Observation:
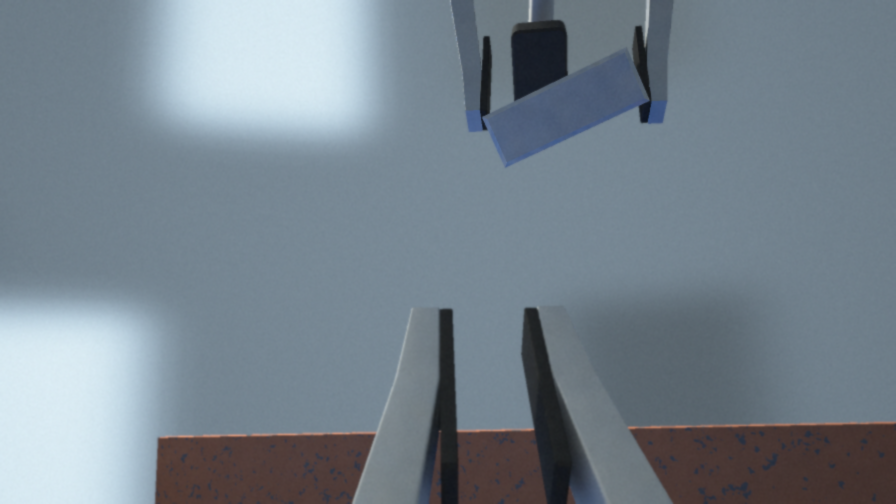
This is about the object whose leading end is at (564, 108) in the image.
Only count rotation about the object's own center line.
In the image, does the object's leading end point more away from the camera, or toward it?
Toward

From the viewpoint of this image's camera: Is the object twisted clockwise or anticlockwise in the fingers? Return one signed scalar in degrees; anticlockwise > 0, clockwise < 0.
22.8

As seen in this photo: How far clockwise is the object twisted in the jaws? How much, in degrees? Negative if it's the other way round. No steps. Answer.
-22.8
